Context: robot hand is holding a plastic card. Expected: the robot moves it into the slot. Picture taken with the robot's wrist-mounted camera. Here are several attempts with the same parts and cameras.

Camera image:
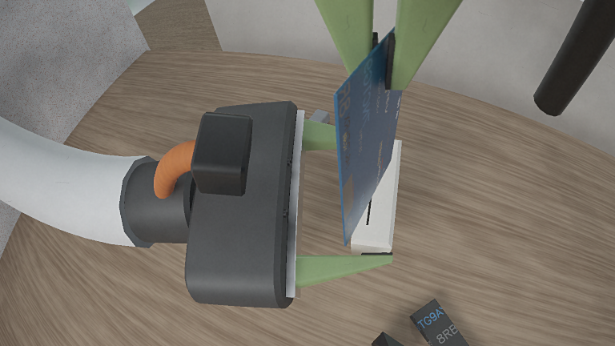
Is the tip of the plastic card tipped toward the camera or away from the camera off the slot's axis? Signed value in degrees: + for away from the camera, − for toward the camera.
-9.9

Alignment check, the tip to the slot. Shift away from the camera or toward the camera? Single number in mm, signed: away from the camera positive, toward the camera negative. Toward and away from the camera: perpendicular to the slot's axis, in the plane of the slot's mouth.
22.5

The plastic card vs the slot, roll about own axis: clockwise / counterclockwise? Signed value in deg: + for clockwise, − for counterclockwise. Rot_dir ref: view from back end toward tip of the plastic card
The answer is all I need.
17.8

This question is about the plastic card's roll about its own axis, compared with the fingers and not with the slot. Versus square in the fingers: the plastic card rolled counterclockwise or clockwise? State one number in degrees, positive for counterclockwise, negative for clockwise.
-24.8
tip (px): (369, 199)
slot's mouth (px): (372, 182)
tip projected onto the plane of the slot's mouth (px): (367, 217)
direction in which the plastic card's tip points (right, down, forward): [-0.03, 0.46, 0.89]

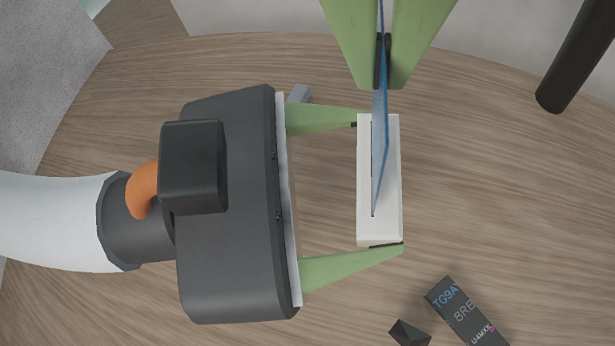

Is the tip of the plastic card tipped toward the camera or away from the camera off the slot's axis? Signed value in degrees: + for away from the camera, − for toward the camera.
0.0

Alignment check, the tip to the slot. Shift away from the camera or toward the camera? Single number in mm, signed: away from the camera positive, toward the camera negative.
0.0

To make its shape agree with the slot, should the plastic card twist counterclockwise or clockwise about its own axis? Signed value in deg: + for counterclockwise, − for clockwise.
0.0

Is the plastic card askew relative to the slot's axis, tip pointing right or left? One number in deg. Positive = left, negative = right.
-0.1

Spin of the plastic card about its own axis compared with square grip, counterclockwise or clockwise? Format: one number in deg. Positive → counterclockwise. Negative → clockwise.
0.0
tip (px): (372, 163)
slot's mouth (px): (372, 166)
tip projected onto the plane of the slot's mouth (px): (372, 166)
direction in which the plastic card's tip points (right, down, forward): [0.00, 0.17, 0.98]

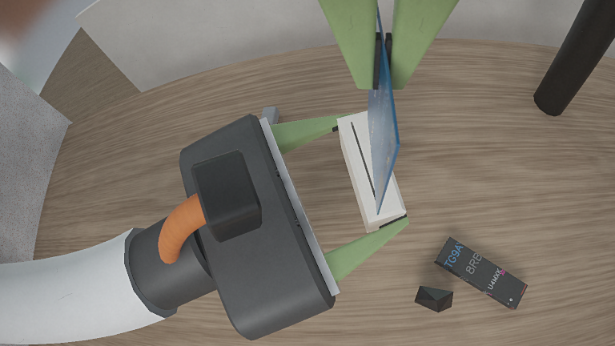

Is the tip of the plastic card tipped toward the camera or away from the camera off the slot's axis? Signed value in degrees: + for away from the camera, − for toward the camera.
0.0

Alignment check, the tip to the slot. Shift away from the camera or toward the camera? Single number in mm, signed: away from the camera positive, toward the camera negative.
12.8

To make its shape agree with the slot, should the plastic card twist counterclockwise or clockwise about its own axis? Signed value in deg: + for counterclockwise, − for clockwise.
11.9

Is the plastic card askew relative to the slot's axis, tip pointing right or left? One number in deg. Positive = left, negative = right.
0.0

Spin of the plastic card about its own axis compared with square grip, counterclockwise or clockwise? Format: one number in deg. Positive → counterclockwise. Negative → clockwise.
4.8
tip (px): (372, 163)
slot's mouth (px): (363, 159)
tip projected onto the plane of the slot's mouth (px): (371, 179)
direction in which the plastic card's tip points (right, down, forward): [-0.01, 0.17, 0.98]

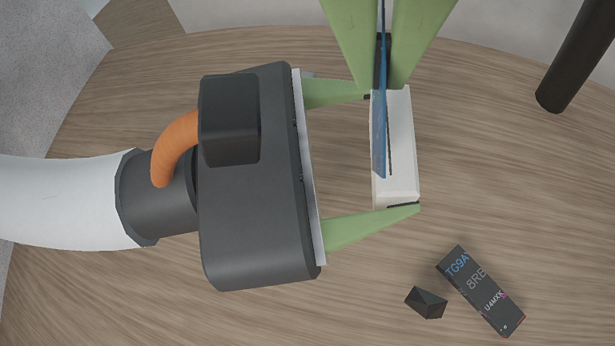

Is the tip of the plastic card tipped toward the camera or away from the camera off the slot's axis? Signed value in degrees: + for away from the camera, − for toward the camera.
20.2

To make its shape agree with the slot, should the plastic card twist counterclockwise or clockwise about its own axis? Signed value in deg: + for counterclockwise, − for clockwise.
2.0

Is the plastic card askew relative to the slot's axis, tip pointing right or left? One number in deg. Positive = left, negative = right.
2.4

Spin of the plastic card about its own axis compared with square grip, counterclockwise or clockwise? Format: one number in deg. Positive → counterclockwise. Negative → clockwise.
0.0
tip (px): (372, 119)
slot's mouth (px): (387, 130)
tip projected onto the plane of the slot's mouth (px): (372, 129)
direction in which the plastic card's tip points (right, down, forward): [0.00, -0.18, 0.98]

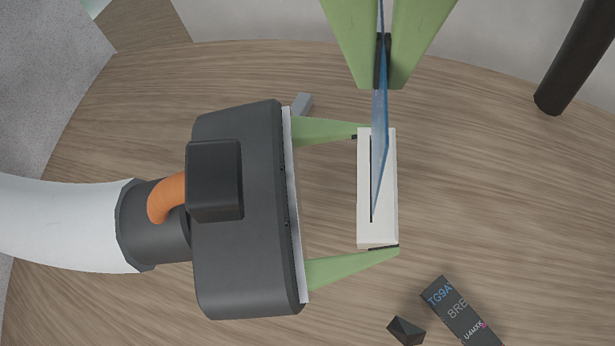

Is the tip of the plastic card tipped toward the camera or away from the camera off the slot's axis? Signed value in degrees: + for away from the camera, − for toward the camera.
0.0

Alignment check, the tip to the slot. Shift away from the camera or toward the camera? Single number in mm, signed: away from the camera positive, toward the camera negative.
0.0

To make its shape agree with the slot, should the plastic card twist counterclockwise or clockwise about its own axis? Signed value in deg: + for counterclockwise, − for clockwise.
0.0

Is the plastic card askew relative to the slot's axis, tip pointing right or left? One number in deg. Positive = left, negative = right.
0.0

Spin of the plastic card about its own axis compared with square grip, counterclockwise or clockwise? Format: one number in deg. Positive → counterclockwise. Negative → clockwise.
0.0
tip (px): (372, 163)
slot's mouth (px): (371, 176)
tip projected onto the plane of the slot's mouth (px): (371, 176)
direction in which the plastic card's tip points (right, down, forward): [-0.01, 0.17, 0.98]

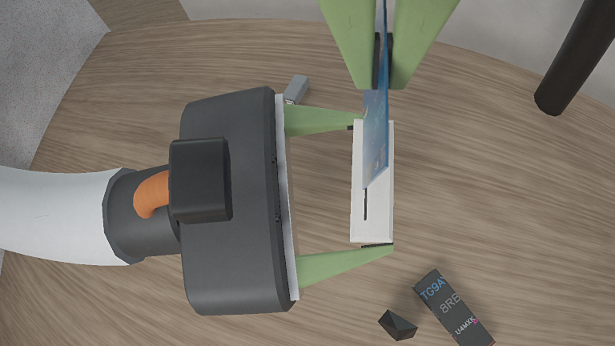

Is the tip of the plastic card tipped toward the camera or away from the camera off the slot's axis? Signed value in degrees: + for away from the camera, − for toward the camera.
6.8

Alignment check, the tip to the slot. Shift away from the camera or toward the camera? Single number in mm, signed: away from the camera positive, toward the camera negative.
-14.1

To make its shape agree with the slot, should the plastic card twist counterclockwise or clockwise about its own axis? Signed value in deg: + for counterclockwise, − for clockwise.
-1.4

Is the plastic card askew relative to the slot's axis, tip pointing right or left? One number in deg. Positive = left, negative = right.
3.0

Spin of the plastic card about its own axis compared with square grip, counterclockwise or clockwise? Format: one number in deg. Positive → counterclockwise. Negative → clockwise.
-0.3
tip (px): (363, 139)
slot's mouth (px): (366, 172)
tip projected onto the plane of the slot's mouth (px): (362, 147)
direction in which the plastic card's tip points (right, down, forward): [-0.07, -0.02, 1.00]

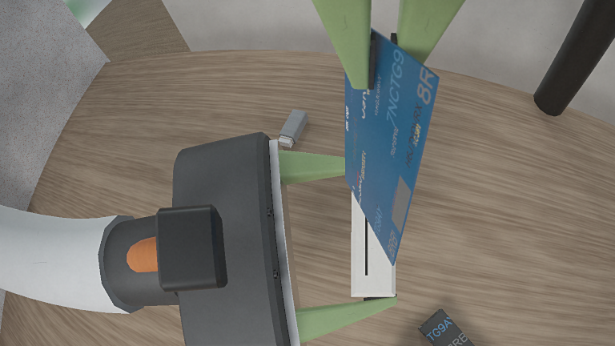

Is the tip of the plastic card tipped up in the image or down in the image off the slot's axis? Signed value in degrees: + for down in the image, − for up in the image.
26.2

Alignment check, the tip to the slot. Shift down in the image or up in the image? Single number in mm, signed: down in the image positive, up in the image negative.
-0.2

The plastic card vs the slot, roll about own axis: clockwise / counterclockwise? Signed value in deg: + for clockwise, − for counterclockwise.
-23.2

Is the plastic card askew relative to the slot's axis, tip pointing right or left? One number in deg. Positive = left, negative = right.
1.8

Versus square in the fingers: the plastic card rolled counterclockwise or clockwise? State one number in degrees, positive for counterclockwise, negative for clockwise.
23.6
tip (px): (367, 218)
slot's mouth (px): (366, 224)
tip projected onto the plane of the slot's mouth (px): (366, 225)
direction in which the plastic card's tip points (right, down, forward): [-0.04, 0.59, 0.81]

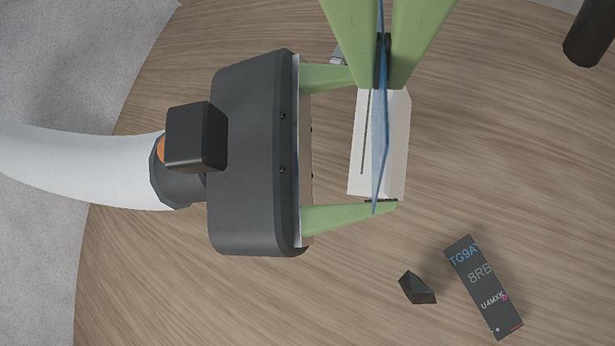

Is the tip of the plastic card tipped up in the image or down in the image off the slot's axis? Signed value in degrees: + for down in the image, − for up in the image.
11.4

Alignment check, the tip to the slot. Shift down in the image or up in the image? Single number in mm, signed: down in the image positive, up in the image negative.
-22.5

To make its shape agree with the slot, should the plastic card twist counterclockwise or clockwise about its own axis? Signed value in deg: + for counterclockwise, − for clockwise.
-7.5

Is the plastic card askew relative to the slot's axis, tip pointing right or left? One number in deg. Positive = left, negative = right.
16.6

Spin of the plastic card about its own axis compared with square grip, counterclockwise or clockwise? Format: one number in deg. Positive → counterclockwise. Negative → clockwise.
0.0
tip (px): (372, 163)
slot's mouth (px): (366, 125)
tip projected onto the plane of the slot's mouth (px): (375, 165)
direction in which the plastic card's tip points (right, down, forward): [-0.01, 0.17, 0.98]
